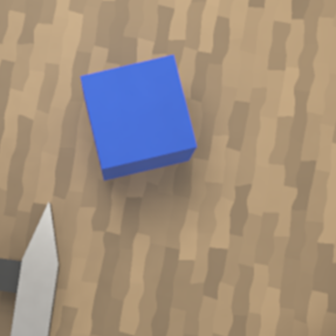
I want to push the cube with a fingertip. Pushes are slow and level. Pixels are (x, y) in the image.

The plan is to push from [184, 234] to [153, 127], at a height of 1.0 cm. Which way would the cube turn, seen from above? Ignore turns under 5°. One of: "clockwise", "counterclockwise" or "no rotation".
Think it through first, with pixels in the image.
In the image, it goes mostly up.
The center of mass is at [137, 120]. Projected to the push's height, it's at [136, 126].
The push's line passes right of the center of mass.
Pushing up, right of the center of mass, turns it counterclockwise.
Answer: counterclockwise
